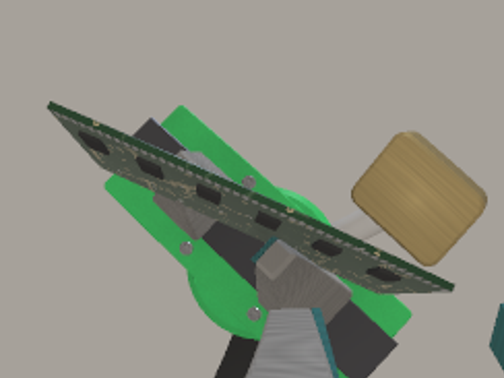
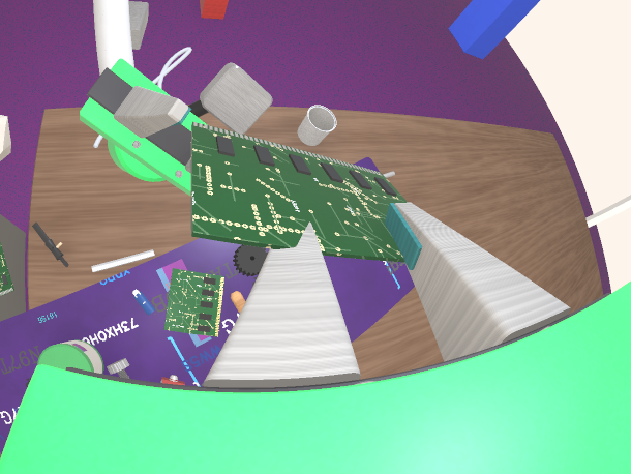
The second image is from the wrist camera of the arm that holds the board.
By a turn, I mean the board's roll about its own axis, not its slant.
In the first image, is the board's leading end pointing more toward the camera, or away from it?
toward
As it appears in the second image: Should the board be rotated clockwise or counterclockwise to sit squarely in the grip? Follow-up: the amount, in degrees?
20° counterclockwise
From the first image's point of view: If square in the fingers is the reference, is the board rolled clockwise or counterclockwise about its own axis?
counterclockwise
